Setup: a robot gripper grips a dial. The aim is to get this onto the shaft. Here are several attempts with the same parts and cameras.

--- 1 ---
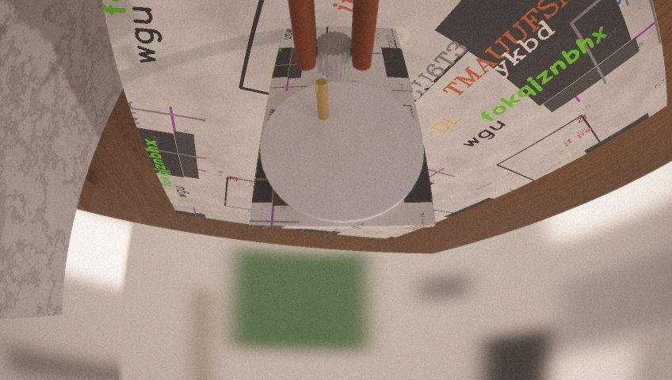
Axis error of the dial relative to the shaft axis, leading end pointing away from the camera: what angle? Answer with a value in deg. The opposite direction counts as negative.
7.8
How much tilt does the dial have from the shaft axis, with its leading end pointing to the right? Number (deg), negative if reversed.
-0.2
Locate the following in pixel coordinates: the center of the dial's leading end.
[333, 66]

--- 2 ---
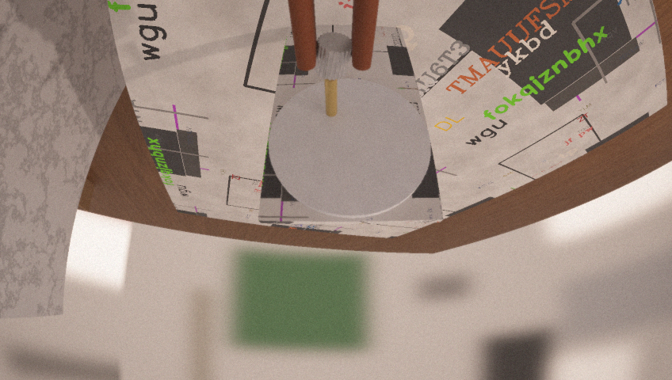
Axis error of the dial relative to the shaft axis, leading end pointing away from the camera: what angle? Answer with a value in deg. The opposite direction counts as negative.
-0.1
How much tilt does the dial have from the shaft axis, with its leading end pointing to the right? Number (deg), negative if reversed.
-9.0
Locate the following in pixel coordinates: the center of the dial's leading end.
[330, 68]

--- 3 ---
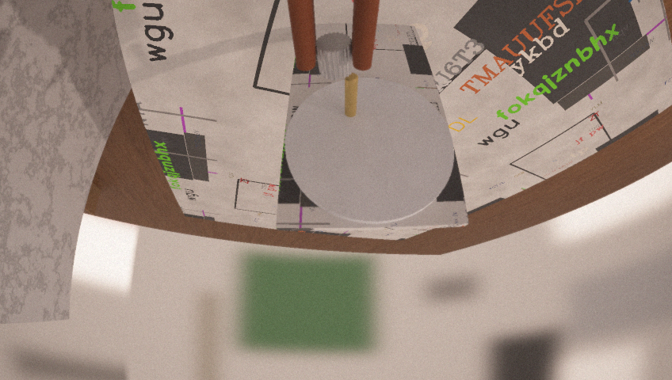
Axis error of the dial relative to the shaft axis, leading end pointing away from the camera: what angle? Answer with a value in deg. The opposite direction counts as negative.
-1.0
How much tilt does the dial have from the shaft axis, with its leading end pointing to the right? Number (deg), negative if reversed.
3.4
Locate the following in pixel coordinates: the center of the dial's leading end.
[336, 69]

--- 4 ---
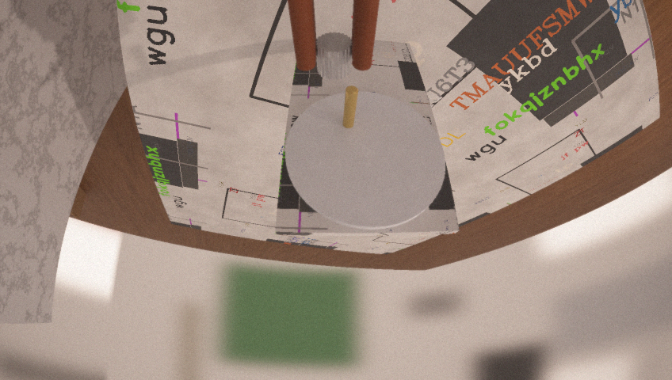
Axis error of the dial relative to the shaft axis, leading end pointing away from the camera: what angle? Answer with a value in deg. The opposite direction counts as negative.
3.7
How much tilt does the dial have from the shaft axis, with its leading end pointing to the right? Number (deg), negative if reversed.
1.8
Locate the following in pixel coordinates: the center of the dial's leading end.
[334, 68]

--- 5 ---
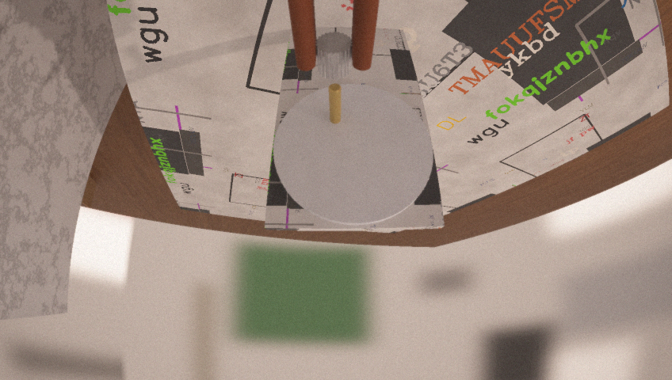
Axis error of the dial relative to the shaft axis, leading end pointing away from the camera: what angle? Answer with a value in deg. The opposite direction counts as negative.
1.5
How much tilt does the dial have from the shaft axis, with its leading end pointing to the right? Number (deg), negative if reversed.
0.4
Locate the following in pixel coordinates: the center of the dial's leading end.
[334, 68]

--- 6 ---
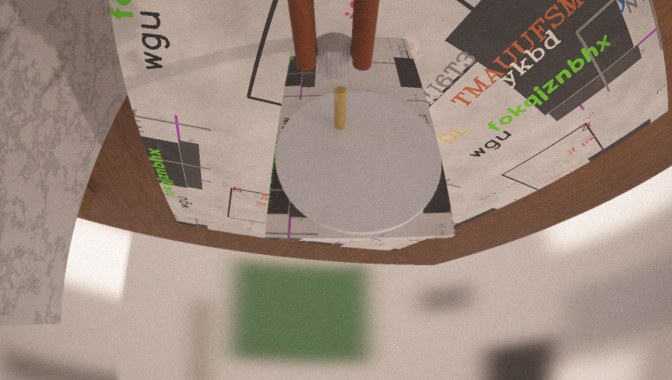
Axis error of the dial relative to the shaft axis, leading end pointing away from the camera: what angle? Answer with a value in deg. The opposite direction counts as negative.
2.6
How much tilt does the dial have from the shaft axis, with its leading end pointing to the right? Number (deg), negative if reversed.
-0.1
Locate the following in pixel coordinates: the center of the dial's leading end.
[334, 68]

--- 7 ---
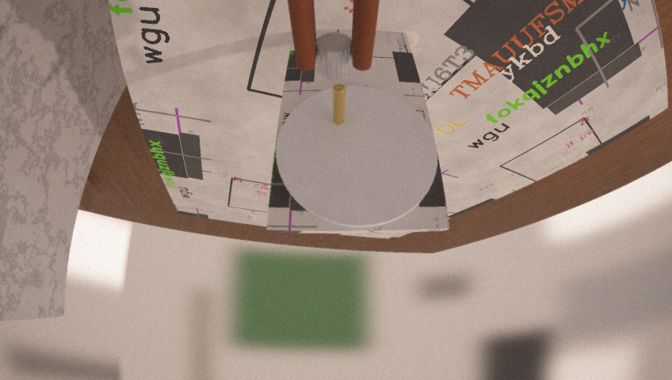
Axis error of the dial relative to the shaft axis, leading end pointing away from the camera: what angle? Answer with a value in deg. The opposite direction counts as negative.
-0.1
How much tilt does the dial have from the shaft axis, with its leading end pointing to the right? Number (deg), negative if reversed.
0.0
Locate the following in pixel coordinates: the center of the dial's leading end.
[334, 68]

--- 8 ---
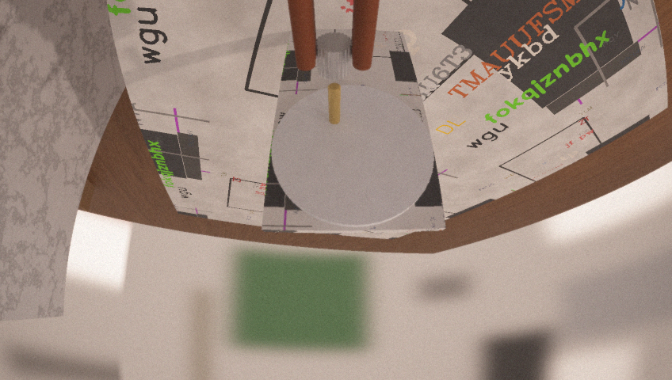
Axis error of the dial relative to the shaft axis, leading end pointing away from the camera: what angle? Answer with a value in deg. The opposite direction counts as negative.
0.0
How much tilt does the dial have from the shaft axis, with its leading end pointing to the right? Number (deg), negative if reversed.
0.0
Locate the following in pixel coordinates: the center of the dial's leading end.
[334, 68]
